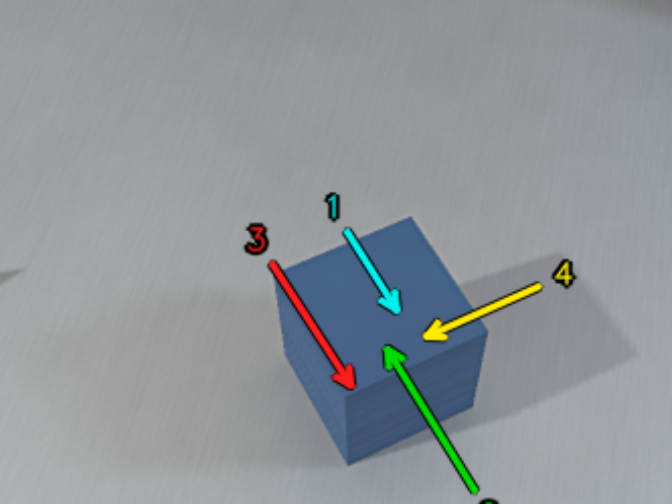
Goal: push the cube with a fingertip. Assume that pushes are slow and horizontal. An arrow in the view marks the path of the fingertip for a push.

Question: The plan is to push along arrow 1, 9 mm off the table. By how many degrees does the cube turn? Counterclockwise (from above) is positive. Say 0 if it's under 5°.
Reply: -21
